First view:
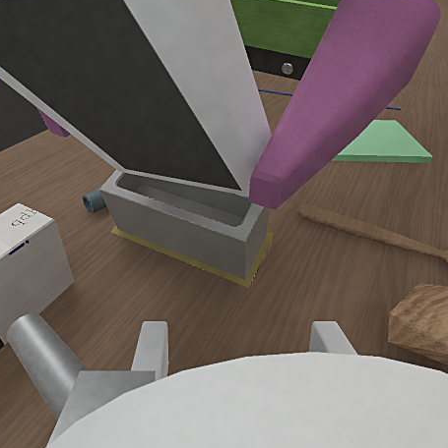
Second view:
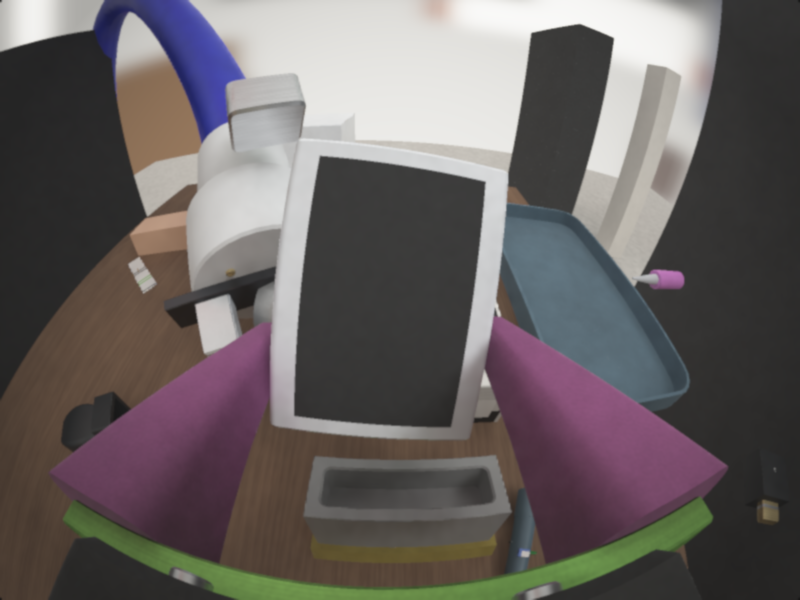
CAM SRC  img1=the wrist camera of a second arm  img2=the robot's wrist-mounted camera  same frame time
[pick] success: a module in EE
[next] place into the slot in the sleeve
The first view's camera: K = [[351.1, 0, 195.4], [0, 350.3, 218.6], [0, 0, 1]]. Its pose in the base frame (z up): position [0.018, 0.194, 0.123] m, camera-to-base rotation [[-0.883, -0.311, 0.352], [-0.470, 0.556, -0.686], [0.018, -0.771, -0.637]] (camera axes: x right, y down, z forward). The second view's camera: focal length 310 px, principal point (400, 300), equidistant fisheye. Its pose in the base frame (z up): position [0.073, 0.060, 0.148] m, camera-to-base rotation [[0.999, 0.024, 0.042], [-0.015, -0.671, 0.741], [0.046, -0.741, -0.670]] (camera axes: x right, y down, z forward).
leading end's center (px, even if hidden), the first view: (191, 165)
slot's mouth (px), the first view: (181, 191)
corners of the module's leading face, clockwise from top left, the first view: (131, 139), (278, 159), (266, 197), (119, 170)
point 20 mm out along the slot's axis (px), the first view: (174, 157)
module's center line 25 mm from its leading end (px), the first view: (160, 127)
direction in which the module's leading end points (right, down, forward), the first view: [0.35, 0.31, 0.88]
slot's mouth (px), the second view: (408, 488)
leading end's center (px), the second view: (371, 426)
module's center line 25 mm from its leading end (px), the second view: (379, 350)
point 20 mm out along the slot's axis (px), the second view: (412, 459)
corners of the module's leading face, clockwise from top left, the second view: (282, 407), (455, 420), (467, 440), (272, 426)
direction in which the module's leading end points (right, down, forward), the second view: [-0.12, 0.99, 0.08]
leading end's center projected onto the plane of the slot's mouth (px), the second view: (373, 471)
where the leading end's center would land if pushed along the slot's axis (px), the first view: (198, 212)

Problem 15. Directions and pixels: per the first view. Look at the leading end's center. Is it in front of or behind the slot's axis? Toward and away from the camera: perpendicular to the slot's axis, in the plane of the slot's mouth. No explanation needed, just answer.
in front

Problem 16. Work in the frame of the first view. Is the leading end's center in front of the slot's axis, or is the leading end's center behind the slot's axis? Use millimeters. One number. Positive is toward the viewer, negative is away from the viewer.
13.6

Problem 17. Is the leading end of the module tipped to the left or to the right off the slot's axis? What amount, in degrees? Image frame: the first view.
17° right

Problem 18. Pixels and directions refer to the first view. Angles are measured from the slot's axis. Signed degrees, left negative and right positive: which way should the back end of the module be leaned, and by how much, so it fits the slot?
+17°

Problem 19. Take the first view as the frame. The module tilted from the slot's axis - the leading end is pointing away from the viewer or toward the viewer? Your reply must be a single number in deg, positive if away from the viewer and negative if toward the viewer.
15

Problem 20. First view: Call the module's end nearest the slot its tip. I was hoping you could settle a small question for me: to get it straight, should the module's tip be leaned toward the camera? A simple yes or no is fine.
Yes

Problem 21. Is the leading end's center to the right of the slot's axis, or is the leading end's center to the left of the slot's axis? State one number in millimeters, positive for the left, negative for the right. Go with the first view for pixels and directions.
-5.8

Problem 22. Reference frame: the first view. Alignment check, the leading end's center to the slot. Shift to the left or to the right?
left

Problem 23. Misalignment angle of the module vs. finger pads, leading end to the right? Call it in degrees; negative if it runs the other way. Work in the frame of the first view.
9

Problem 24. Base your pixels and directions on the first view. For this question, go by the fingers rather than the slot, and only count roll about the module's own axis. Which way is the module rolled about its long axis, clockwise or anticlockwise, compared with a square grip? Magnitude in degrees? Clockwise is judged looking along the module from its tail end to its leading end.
6° anticlockwise

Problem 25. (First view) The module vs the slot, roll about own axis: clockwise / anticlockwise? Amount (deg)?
4° anticlockwise

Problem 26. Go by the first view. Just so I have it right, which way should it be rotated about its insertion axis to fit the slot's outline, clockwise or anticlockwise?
Clockwise
